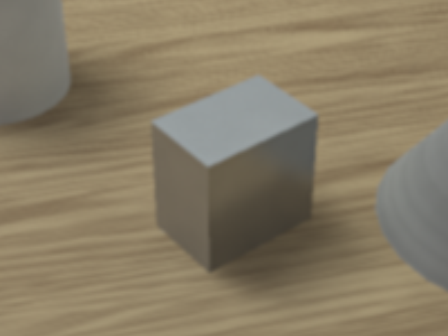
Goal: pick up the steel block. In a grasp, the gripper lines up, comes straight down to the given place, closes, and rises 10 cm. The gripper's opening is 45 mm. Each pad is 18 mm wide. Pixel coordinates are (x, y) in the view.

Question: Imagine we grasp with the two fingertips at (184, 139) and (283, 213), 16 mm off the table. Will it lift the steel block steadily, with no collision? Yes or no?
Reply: Yes
